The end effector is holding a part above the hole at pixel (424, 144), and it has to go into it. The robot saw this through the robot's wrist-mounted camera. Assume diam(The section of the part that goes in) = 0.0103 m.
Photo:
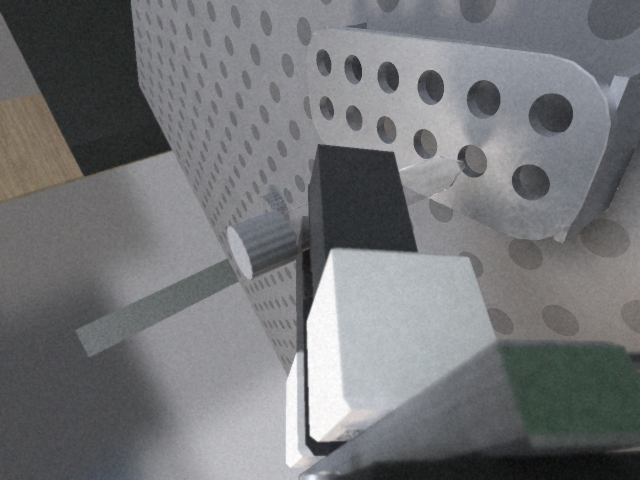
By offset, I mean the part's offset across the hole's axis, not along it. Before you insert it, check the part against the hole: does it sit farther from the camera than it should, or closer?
Closer

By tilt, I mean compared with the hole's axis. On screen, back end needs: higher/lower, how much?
Lower, 4°

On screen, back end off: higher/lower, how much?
Higher, 4°

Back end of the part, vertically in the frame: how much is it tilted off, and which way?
4°, up

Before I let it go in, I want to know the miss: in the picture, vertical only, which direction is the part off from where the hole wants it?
Down

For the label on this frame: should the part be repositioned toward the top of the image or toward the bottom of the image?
Top

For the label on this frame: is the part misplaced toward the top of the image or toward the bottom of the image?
Bottom
